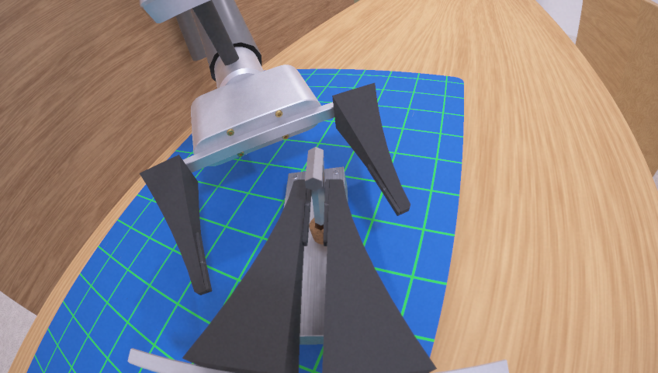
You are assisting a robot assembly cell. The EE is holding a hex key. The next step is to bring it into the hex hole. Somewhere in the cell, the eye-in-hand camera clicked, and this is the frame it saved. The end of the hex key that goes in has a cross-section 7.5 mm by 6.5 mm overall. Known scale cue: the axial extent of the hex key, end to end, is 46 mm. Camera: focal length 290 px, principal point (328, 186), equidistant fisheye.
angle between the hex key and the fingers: 90°
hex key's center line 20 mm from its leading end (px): (318, 194)
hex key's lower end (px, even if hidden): (321, 220)
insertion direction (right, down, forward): [0.17, 0.68, 0.72]
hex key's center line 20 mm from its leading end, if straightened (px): (313, 195)
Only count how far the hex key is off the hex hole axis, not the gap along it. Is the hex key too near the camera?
Yes
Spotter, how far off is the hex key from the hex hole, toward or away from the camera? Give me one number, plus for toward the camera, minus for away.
+1.7 mm
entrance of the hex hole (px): (321, 224)
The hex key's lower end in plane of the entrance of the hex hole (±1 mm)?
no
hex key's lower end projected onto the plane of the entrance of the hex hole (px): (323, 226)
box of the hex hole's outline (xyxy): [314, 218, 327, 230]
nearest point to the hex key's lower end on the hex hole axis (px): (319, 218)
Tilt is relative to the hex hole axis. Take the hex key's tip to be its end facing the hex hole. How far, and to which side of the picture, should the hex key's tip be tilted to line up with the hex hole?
7° to the right
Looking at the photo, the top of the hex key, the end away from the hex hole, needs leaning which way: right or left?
left
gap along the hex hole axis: 5.6 mm
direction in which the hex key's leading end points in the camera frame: [0.04, 0.69, 0.72]
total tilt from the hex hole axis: 7°
